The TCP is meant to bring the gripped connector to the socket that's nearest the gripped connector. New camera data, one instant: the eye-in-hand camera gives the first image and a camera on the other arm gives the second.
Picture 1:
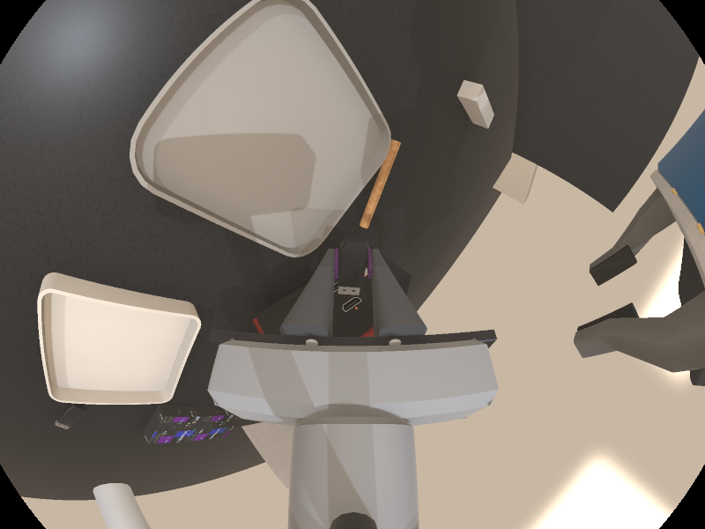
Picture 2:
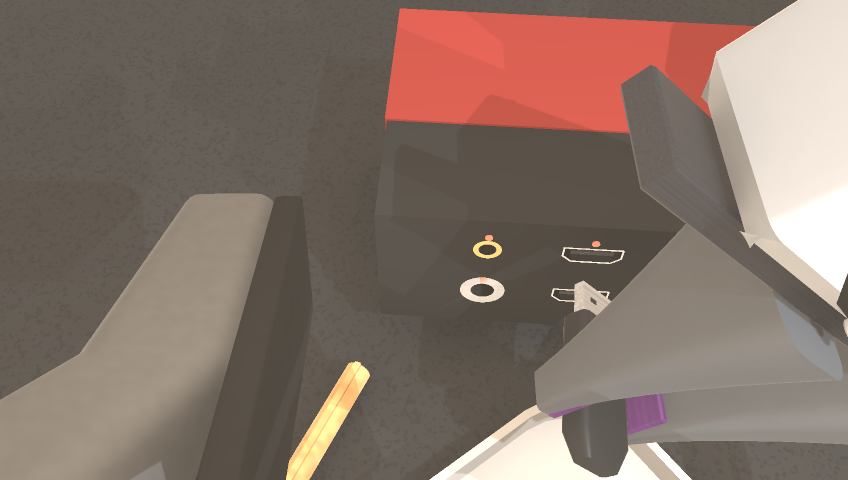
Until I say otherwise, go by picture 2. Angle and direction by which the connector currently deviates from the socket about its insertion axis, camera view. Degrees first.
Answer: 42° clockwise
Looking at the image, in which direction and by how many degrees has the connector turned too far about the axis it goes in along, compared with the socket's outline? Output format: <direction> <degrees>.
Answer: clockwise 42
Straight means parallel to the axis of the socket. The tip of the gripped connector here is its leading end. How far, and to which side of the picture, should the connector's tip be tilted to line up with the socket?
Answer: 3° to the left
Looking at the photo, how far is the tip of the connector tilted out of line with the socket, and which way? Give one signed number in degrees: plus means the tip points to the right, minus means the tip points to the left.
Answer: 3°
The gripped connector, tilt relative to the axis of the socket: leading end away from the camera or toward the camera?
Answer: Away
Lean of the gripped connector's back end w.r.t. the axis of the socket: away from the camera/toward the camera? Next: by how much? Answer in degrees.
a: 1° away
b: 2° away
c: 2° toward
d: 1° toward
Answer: c
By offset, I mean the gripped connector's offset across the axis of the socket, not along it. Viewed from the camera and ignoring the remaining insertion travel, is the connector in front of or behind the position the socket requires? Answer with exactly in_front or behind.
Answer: behind
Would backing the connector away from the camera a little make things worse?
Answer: Yes
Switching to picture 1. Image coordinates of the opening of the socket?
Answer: (351, 303)
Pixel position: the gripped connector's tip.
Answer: (348, 292)
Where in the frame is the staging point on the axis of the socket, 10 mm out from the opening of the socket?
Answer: (351, 294)
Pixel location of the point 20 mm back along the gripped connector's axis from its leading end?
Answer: (351, 271)
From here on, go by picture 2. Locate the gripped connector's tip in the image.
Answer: (593, 295)
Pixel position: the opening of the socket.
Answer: (592, 255)
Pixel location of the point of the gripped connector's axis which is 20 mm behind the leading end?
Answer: (594, 365)
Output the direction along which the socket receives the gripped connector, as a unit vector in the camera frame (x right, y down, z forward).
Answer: [0.07, -0.80, 0.60]
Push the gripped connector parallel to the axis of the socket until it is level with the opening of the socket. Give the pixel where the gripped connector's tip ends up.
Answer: (591, 263)
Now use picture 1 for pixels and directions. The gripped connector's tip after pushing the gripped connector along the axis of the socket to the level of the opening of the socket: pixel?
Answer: (348, 301)
